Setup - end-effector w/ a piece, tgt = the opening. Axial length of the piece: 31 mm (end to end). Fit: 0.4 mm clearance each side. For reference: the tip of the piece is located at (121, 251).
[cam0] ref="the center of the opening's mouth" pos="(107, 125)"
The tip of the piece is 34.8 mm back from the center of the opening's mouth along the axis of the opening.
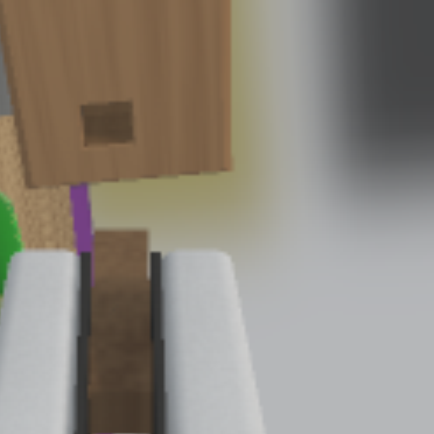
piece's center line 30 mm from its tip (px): (120, 408)

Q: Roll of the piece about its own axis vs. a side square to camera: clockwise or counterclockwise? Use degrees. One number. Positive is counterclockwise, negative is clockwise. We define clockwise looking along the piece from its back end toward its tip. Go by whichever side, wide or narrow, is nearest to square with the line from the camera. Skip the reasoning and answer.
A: 0

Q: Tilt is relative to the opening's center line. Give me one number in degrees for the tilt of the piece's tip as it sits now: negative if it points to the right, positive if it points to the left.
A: -2°

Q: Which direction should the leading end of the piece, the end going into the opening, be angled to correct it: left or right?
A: left

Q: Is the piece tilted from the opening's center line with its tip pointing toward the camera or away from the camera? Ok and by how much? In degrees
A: away, 3°

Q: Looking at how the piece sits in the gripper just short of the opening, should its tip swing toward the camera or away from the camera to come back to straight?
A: Its tip should swing 3° toward the camera.

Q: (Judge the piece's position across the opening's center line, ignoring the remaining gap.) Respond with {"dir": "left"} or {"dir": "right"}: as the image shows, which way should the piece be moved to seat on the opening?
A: {"dir": "left"}

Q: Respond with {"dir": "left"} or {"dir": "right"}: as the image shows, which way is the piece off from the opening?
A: {"dir": "right"}
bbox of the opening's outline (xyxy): [79, 102, 133, 147]
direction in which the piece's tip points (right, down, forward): [0.01, -0.63, 0.78]

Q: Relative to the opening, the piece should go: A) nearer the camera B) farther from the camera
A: B

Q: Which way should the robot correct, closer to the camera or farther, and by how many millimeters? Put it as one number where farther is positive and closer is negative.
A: +2.8 mm
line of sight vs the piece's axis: 38°
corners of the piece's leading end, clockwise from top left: (93, 229), (148, 229), (147, 271), (94, 271)
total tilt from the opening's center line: 4°
